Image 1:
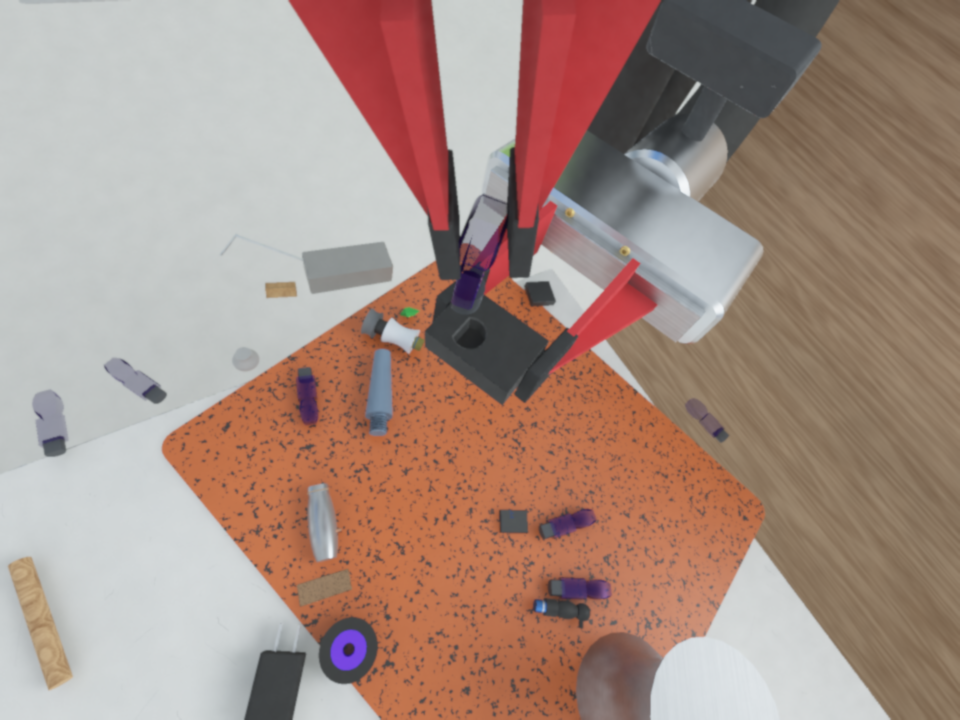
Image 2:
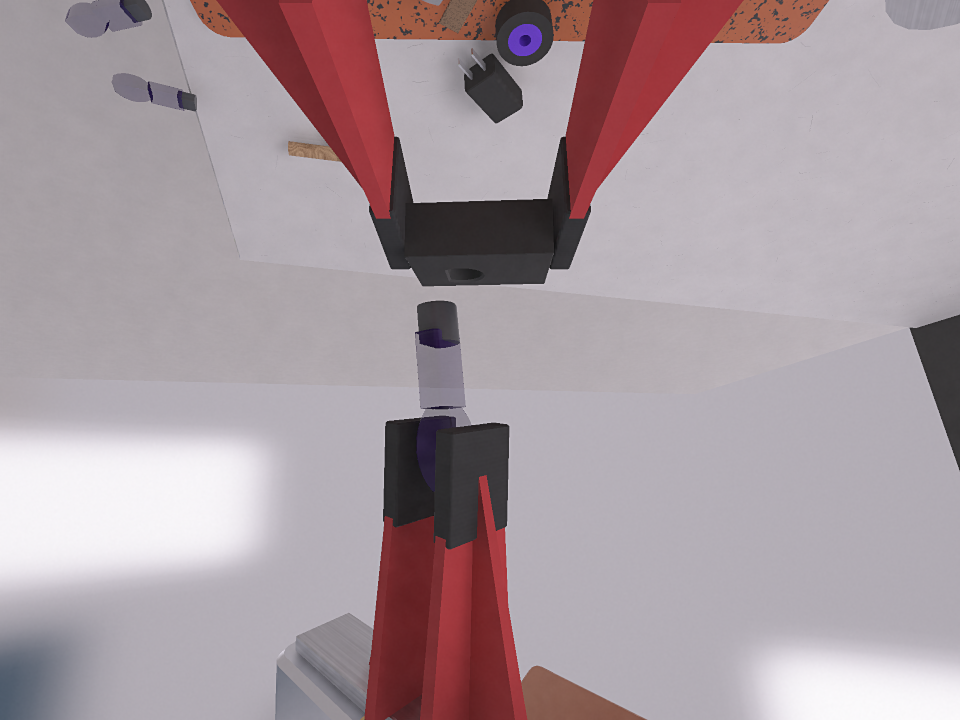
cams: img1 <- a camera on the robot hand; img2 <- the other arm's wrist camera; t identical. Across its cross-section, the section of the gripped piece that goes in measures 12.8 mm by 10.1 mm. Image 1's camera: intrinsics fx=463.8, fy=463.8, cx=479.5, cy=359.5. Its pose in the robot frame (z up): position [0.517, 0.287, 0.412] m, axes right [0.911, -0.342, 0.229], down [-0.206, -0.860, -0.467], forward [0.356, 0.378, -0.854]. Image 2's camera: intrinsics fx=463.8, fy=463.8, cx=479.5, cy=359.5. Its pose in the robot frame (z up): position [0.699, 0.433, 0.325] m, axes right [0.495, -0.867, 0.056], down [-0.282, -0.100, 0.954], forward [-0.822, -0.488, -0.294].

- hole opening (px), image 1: [469, 332]
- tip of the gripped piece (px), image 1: [464, 300]
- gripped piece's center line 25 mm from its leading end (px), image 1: [474, 265]
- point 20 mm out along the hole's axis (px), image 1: [473, 308]
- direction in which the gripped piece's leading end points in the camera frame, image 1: [-0.17, 0.36, 0.92]
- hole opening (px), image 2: [461, 275]
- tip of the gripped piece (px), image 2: [435, 306]
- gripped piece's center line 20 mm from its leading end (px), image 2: [441, 370]
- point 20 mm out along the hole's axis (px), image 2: [461, 337]
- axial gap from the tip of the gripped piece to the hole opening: 11.1 mm
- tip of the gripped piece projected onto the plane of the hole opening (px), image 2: [435, 271]
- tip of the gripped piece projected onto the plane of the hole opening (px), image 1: [462, 314]
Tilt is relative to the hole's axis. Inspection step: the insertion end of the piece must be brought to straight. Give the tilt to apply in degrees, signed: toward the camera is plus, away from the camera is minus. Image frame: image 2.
2°
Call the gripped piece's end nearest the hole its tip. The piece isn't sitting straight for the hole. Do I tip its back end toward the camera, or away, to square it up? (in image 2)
Away
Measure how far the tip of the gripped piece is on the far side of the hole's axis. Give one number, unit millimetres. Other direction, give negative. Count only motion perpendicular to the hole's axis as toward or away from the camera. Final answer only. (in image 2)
-4.0
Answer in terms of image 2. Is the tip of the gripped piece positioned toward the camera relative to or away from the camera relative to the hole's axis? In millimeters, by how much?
4.0 mm toward
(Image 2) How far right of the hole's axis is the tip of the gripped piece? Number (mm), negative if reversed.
-8.0
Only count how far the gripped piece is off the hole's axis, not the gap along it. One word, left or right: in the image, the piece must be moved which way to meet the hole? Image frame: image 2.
right
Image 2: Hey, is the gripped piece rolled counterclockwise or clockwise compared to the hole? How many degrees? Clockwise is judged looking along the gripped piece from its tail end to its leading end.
20 deg counterclockwise
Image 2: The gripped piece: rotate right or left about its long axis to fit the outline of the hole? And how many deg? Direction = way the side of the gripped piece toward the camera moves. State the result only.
20 deg right
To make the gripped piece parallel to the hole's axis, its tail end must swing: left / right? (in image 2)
left
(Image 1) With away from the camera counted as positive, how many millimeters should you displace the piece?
-8.1 mm
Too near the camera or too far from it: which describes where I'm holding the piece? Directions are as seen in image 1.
Too far from it.
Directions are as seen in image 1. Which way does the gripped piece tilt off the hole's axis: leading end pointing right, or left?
left
